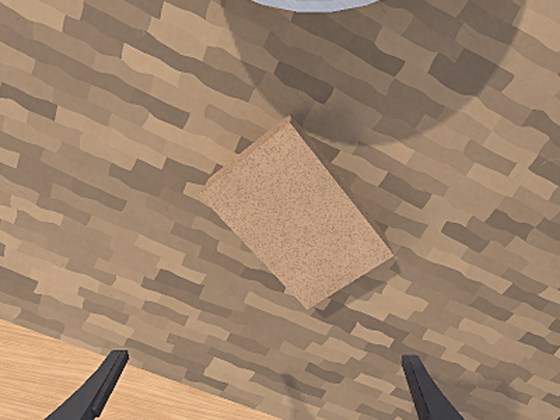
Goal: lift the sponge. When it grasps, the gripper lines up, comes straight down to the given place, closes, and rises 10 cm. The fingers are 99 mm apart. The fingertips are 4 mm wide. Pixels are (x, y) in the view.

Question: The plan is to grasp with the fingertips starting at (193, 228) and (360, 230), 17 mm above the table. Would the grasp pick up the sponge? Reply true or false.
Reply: false
